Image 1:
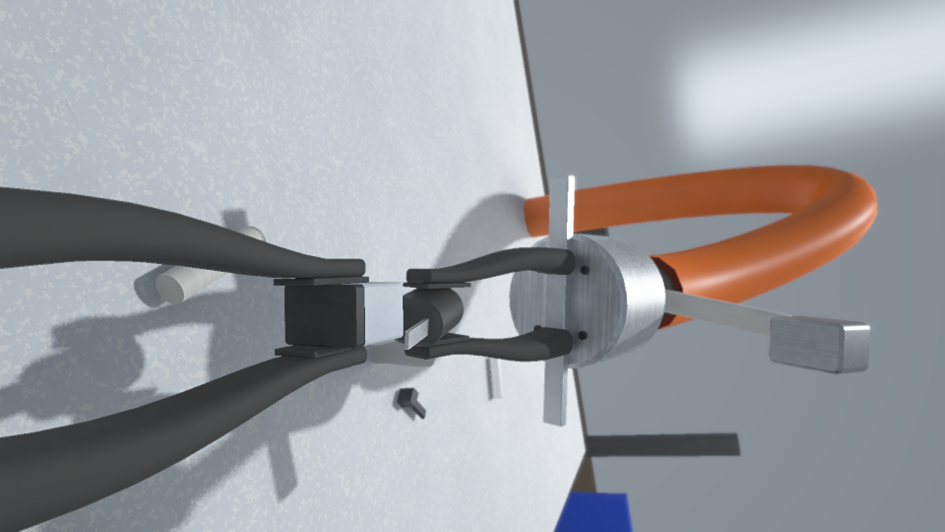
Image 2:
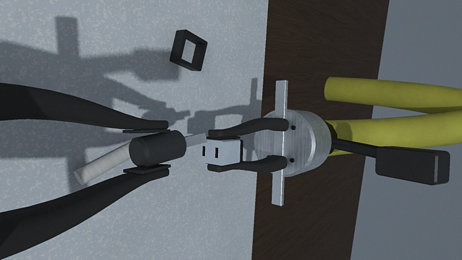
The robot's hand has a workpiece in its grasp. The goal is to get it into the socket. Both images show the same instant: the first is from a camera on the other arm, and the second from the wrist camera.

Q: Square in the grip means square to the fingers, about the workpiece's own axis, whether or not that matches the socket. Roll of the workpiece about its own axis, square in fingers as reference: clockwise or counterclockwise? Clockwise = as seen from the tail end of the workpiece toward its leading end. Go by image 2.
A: counterclockwise
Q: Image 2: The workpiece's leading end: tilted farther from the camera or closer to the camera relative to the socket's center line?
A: closer
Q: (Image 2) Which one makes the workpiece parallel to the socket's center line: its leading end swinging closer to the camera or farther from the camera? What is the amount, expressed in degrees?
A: farther, 8.3 deg
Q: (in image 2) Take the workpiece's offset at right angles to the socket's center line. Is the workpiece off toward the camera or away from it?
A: toward
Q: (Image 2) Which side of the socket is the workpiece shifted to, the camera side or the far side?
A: The camera side, 1.8 mm.
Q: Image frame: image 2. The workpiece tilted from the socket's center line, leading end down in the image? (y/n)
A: no
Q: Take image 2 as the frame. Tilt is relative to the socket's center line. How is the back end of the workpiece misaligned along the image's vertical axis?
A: Tilted down
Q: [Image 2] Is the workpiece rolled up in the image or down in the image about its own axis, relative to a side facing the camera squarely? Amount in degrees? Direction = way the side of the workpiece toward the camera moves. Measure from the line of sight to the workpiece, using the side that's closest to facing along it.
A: down, 4.5 deg
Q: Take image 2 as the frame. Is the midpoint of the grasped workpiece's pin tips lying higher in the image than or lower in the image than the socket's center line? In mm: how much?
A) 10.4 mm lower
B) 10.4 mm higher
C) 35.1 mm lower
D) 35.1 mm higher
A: B
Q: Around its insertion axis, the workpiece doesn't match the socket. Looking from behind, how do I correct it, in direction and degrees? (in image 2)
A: Clockwise by 8.4°
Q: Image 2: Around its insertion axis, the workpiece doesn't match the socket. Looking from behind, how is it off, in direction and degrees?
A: Counter-clockwise by 8.4°
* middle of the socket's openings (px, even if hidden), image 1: [368, 309]
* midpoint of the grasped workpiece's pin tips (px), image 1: [388, 337]
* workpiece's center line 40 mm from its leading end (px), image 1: [431, 310]
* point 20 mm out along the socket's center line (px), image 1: [401, 304]
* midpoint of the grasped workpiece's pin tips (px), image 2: [200, 138]
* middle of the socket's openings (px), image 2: [210, 151]
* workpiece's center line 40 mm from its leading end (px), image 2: [147, 150]
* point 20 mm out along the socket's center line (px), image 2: [190, 154]
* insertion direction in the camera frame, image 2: [0.61, -0.02, 0.79]
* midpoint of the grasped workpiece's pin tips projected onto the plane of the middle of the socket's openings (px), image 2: [210, 137]
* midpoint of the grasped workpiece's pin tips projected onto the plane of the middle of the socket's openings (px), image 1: [370, 342]
